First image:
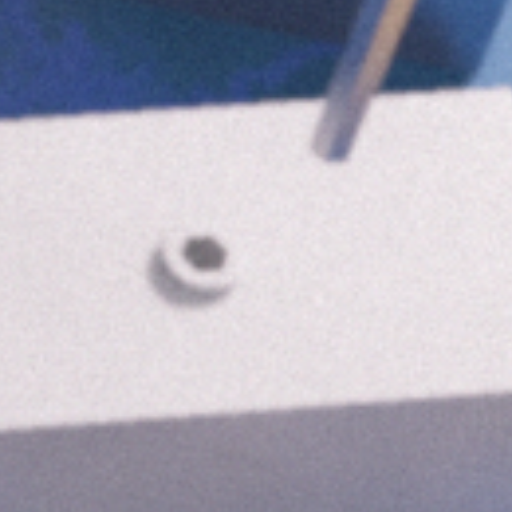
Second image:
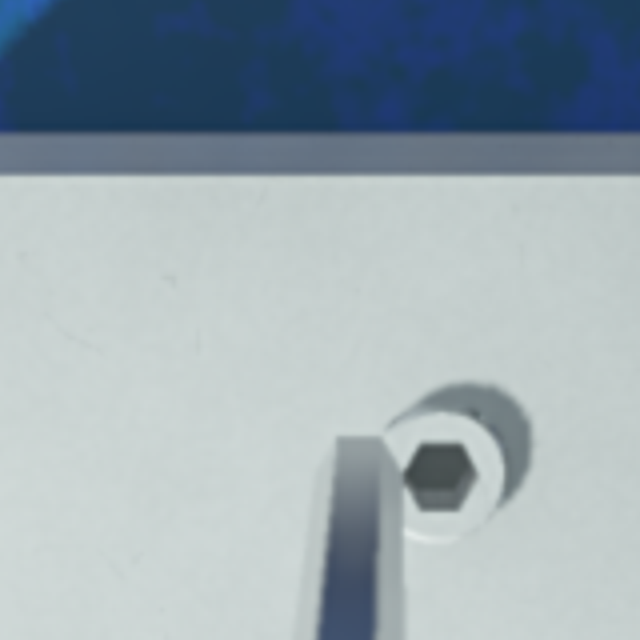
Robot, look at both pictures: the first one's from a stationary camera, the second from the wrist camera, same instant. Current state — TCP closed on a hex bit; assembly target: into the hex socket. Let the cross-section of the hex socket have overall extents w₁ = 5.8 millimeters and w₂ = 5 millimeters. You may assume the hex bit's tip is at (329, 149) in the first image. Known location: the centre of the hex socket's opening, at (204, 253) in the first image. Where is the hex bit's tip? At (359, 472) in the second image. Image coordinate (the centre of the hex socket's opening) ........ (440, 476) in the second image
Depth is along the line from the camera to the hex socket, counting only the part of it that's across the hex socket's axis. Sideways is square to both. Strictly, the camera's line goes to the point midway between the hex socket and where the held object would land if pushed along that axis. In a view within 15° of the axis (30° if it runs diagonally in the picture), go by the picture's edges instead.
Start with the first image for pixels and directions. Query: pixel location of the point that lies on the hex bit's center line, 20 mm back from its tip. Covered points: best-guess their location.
(379, 24)
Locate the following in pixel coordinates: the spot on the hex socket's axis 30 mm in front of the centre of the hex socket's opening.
(262, 84)
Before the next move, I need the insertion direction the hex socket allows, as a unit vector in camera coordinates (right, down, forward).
[-0.04, 0.62, 0.79]
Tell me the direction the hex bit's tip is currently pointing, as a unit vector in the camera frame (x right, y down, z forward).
[-0.07, 0.64, 0.77]
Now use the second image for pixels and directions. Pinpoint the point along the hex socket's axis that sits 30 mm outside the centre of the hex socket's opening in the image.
(469, 598)
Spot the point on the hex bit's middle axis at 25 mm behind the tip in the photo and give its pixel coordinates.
(350, 609)
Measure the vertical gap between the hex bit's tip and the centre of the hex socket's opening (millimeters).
26.6 mm
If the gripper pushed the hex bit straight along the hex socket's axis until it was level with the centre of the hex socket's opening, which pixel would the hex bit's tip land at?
(352, 383)
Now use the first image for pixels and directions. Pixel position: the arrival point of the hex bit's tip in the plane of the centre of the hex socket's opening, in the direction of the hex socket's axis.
(274, 296)
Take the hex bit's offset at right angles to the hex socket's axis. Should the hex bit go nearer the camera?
No
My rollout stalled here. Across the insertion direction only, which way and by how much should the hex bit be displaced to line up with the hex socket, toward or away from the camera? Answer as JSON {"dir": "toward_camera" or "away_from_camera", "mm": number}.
{"dir": "away_from_camera", "mm": 2.6}
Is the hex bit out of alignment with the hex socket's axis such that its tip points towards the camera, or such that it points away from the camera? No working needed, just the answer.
Towards
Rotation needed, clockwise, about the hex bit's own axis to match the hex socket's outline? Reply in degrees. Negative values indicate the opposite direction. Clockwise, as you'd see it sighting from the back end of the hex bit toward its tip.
0
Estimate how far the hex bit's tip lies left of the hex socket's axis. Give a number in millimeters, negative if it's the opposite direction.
-8.8
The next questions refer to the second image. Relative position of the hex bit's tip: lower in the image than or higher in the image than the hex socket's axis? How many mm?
Higher, 6.6 mm
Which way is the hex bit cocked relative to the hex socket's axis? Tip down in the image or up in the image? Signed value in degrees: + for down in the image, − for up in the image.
-1
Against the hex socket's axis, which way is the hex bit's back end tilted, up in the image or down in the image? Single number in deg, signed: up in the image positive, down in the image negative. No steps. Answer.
-1
